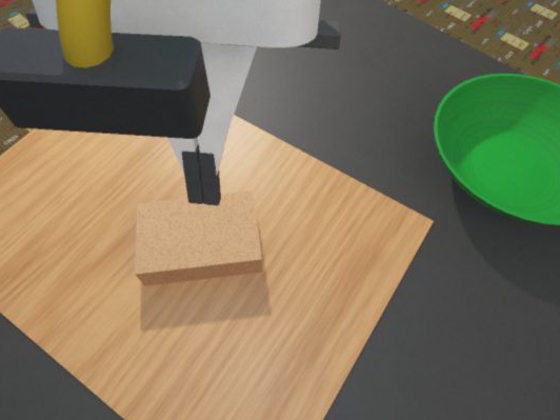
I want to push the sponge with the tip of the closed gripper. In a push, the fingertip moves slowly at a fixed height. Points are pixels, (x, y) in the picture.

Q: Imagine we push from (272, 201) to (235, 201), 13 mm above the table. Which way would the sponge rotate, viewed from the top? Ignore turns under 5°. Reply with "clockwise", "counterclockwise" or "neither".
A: counterclockwise
